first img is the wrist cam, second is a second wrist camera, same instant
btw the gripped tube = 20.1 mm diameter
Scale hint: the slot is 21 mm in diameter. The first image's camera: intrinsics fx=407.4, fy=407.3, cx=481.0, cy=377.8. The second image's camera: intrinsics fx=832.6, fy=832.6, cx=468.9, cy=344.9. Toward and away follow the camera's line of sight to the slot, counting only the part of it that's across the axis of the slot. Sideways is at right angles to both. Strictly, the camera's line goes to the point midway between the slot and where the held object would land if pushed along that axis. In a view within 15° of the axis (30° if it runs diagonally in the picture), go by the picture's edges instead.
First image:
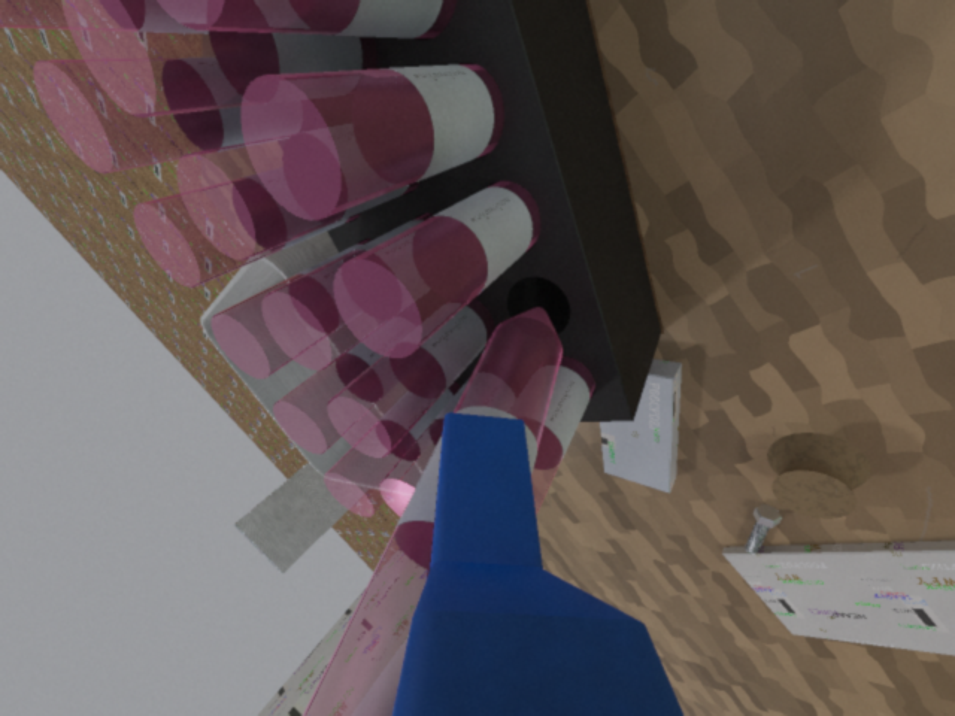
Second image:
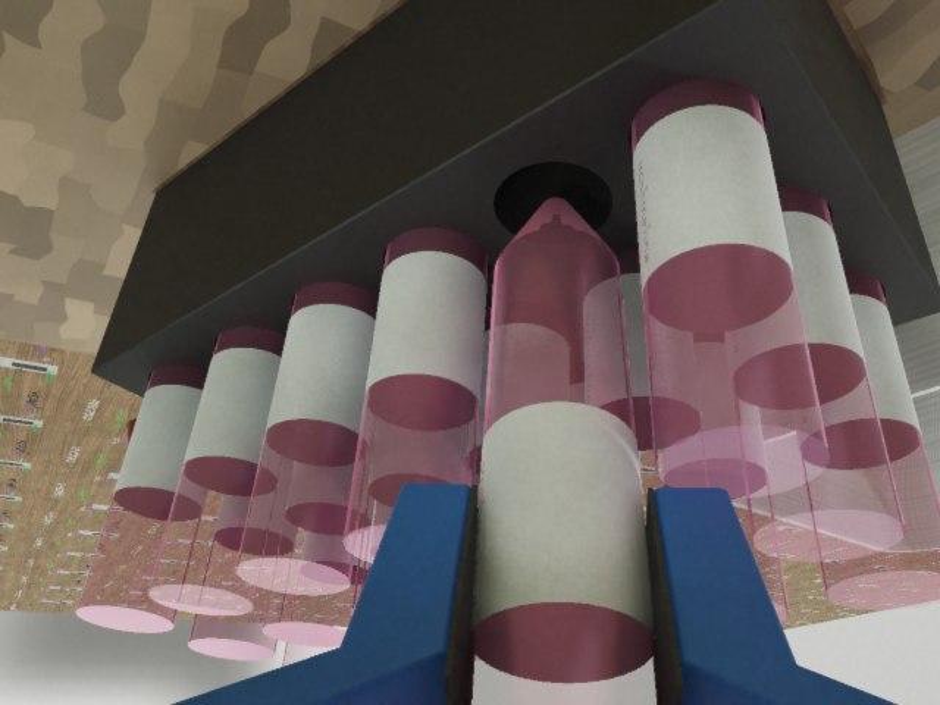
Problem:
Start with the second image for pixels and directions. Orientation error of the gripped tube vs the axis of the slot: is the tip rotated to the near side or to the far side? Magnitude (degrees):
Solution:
far side, 10 deg
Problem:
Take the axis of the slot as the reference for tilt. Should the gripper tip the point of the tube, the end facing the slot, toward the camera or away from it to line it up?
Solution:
Toward the camera
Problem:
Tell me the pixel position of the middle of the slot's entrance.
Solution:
(552, 205)
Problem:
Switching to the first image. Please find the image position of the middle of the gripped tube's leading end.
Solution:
(538, 314)
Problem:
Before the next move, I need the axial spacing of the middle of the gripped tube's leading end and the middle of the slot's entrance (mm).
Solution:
2 mm
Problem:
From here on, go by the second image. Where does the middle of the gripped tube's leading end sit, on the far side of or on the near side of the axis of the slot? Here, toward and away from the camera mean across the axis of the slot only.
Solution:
near side
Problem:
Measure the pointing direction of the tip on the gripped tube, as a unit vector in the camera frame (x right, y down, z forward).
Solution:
[0.06, -0.72, 0.69]
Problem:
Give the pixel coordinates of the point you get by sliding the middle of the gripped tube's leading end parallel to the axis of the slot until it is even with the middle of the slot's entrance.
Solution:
(555, 200)
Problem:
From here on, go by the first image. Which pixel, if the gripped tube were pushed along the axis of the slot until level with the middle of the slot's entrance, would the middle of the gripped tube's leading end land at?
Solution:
(540, 311)
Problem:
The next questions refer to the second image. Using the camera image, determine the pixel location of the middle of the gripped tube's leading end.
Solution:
(555, 209)
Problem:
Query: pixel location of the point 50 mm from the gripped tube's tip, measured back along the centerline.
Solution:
(559, 436)
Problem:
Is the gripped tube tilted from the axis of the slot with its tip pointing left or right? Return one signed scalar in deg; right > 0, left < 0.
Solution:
-1
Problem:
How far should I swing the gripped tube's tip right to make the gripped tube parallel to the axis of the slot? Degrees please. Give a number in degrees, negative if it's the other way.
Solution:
1
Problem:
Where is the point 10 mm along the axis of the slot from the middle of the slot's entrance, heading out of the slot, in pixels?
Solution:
(552, 248)
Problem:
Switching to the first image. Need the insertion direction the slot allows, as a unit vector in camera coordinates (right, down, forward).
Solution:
[0.46, -0.56, 0.69]
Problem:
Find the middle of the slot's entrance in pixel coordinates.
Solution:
(537, 308)
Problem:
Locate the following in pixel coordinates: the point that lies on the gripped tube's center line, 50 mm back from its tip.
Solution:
(494, 432)
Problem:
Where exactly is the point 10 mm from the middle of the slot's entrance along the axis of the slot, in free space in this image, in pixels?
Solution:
(525, 323)
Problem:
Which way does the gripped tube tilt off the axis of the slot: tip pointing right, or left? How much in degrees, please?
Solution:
left, 10 deg
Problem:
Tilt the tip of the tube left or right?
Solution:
Right
